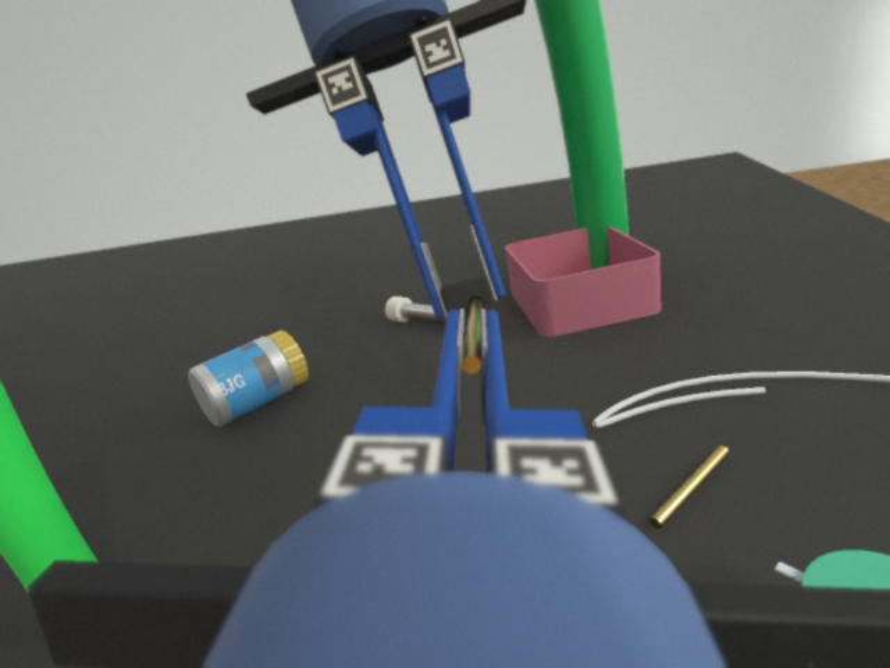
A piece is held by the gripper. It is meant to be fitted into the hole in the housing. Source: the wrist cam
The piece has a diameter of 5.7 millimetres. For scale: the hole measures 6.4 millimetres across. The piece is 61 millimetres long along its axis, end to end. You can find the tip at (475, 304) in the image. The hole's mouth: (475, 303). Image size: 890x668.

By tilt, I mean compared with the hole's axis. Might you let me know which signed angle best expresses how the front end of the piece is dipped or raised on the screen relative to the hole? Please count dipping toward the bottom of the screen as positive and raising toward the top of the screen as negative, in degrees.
-13.3°

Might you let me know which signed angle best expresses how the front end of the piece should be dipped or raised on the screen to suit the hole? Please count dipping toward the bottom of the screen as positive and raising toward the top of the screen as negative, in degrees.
+13.3°

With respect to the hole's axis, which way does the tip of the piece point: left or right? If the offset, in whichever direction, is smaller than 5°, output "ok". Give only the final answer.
ok

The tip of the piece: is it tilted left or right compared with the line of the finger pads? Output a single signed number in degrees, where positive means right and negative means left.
1.1

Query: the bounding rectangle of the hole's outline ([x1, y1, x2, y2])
[468, 296, 483, 311]

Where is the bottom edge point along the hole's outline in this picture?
(475, 311)

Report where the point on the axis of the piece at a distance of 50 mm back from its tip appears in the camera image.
(472, 351)

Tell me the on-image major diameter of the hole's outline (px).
16 px

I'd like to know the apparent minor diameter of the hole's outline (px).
15 px

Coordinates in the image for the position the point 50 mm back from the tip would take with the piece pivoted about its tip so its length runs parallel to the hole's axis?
(475, 314)

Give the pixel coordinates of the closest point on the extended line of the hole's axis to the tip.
(475, 304)
